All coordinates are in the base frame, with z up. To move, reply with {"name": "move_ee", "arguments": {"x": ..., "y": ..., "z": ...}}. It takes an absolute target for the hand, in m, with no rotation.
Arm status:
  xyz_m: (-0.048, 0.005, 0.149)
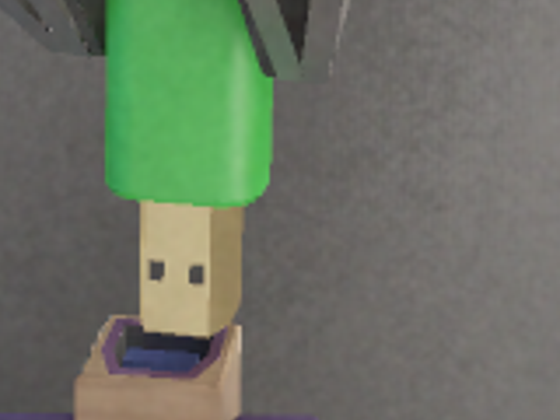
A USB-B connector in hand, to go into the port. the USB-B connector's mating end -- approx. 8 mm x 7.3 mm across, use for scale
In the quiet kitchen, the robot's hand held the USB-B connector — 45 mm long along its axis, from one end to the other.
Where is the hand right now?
(-0.048, 0.005, 0.149)
